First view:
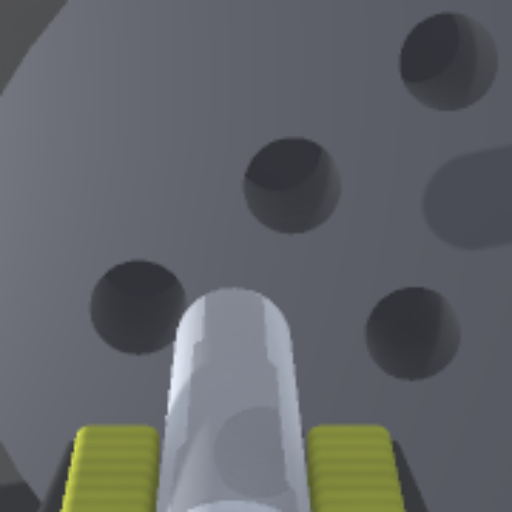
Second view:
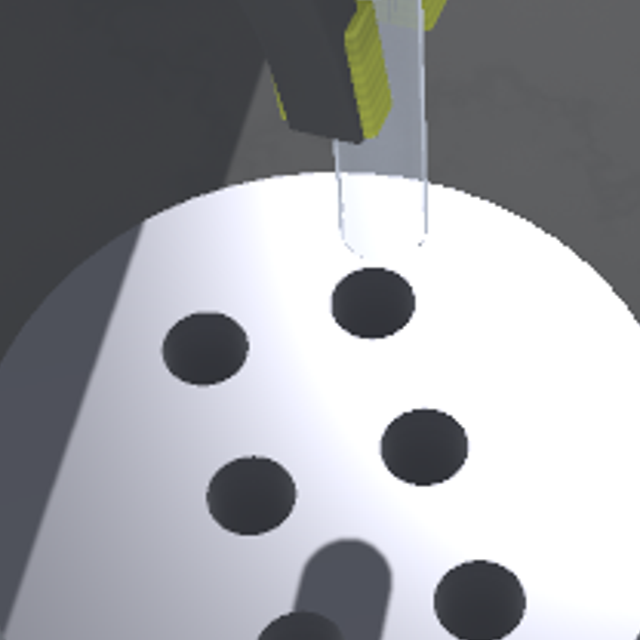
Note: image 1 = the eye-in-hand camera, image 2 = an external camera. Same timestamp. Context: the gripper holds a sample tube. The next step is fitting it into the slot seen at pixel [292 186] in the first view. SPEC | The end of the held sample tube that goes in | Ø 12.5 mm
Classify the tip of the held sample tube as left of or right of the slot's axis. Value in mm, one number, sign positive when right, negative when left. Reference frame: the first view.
-9.4
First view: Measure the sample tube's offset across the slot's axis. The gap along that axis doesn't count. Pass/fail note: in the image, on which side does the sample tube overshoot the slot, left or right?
Left
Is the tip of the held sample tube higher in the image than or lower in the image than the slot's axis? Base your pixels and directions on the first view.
Lower
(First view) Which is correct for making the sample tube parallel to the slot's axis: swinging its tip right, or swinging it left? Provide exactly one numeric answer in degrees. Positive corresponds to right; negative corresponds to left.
-2
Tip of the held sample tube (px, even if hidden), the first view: (233,340)
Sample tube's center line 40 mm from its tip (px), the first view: (233,493)
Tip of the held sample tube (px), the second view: (383,230)
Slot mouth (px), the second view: (424,446)
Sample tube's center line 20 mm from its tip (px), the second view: (379,141)
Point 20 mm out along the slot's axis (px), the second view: (421,374)
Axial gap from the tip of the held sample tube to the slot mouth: 38.6 mm
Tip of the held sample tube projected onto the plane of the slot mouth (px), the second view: (391,376)
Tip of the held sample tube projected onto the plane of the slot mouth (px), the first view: (222,252)
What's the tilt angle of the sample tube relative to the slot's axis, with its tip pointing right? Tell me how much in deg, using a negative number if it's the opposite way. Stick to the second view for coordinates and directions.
0
